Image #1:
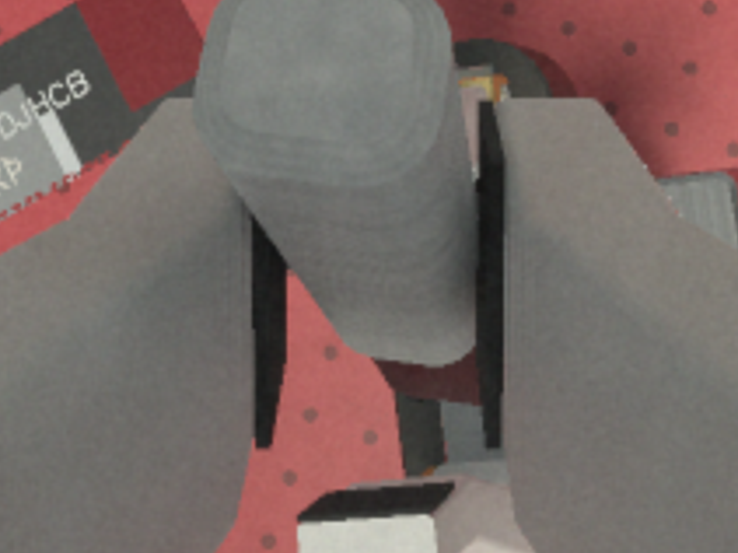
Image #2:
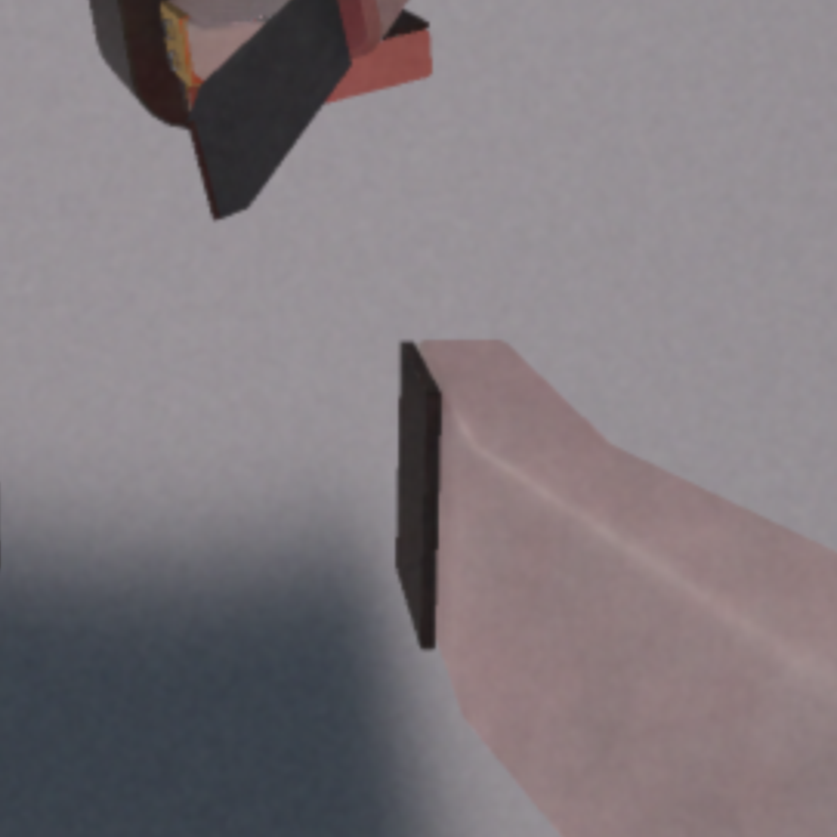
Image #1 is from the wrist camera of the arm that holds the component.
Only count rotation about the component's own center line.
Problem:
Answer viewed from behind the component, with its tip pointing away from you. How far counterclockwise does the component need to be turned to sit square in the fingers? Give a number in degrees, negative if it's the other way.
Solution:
8
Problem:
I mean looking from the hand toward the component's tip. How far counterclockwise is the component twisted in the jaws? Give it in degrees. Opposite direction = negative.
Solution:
-8
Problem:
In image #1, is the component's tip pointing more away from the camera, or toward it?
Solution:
Away
